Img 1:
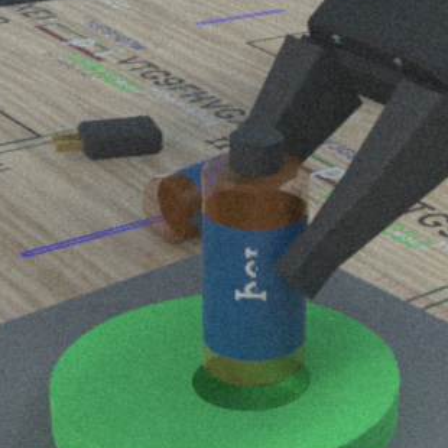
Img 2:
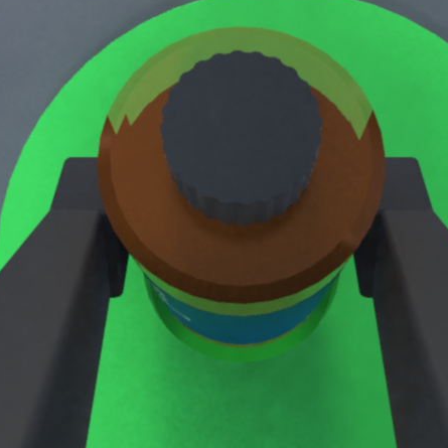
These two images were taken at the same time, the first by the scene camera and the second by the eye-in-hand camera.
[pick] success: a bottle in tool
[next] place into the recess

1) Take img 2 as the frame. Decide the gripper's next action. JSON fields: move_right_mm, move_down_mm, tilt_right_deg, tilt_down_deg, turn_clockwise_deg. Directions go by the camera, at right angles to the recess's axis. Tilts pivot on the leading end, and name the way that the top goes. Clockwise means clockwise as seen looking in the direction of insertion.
{"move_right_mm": 0.1, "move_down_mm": -1.0, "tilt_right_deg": 0, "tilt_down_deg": 0, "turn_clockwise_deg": 0}
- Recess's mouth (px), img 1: [251, 379]
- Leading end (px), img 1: [254, 363]
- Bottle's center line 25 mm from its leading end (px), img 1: [254, 306]
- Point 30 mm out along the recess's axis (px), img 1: [252, 311]
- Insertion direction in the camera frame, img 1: [-0.10, 0.91, 0.40]
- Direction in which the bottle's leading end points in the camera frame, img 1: [-0.10, 0.91, 0.40]
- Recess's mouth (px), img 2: [241, 260]
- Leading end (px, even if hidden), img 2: [241, 259]
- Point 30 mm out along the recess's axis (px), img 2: [242, 234]
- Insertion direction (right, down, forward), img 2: [0.00, 0.31, 0.95]
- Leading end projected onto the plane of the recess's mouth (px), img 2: [241, 264]
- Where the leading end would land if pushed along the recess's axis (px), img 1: [254, 378]
